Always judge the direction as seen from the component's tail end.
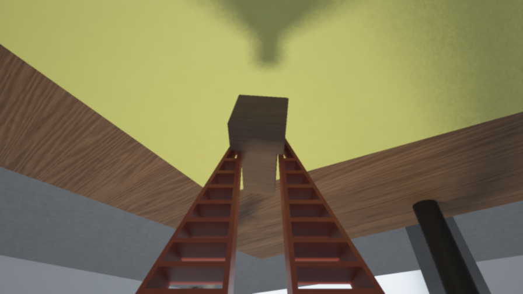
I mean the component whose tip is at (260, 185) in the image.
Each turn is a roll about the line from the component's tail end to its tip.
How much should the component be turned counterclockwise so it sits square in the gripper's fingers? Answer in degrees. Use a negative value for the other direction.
7.5
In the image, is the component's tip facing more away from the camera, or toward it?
Away
